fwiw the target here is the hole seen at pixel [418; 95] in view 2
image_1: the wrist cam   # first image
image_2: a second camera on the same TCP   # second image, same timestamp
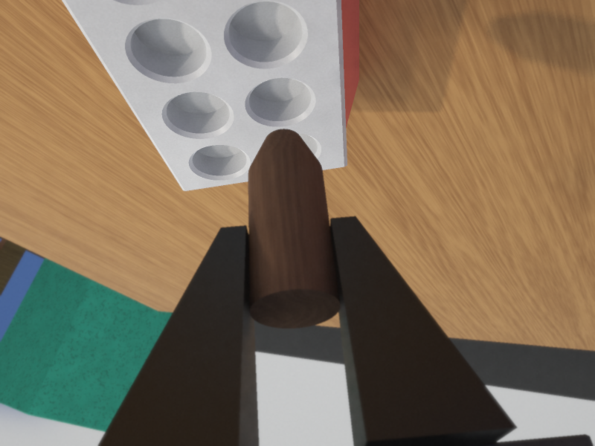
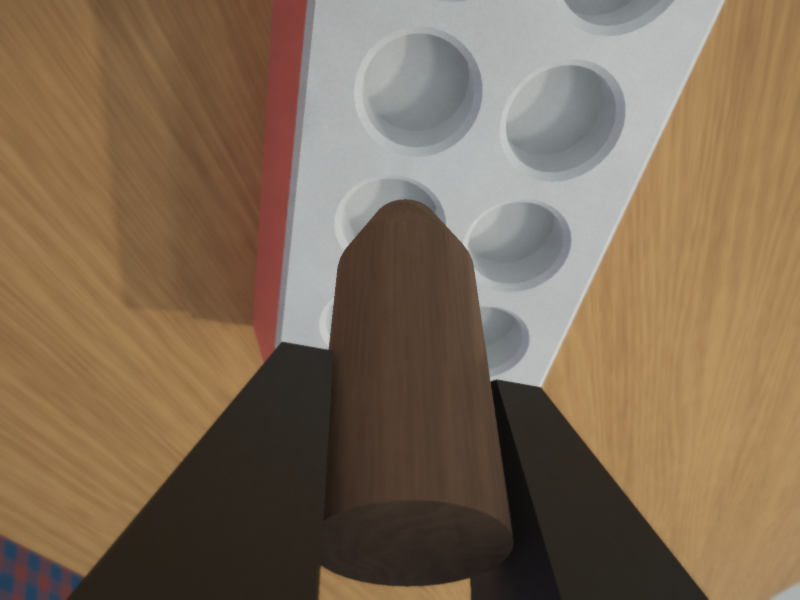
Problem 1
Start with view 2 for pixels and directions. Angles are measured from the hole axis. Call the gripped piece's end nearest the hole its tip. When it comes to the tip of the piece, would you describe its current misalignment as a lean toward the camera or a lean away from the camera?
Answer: Toward
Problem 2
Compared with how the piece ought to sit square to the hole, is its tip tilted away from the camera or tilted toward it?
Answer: Toward it
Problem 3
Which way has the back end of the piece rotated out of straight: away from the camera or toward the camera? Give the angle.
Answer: Away from the camera, 7.8°
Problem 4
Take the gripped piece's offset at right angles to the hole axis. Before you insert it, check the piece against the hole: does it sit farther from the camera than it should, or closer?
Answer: Farther
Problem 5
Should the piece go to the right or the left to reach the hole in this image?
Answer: The right
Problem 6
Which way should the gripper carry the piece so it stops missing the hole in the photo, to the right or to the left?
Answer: It should carry it to the right.
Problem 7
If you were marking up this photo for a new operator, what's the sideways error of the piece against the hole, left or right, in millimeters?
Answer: Left, 4.6 mm
